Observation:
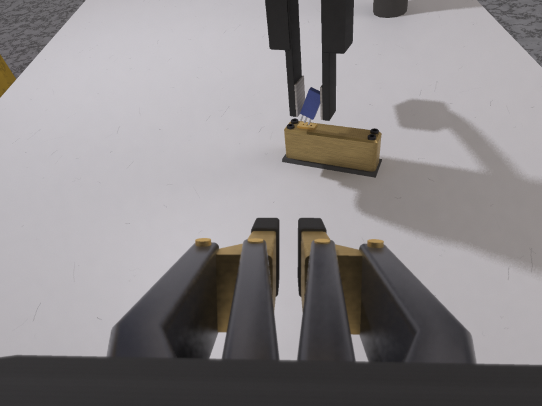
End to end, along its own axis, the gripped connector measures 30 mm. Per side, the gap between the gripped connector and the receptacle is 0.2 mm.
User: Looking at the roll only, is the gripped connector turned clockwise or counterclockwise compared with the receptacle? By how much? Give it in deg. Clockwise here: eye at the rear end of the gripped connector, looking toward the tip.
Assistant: Can't tell exactly from this view: probably between 34 degrees clockwise and 10 degrees counterclockwise. I'd look again from closer, or from another side.
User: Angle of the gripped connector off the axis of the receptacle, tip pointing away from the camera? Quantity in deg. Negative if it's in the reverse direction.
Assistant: 10
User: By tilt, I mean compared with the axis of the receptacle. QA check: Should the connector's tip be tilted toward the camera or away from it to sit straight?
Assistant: The tip should be tilted 10° toward the camera.
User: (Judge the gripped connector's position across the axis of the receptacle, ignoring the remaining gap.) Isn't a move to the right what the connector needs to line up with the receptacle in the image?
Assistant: Yes
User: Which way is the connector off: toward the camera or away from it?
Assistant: Toward the camera, 11 mm.
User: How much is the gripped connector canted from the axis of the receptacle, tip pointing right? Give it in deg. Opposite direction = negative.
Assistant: -19
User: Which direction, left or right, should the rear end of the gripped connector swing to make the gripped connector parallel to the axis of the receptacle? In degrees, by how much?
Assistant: 19 degrees left
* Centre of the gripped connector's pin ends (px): (304, 122)
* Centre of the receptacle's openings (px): (307, 124)
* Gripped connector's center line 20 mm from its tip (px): (312, 102)
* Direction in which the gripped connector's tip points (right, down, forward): [-0.24, 0.61, 0.75]
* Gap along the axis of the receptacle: 8 mm
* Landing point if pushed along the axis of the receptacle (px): (305, 131)
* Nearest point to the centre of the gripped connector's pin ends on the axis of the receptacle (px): (306, 115)
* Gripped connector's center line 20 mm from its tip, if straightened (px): (303, 99)
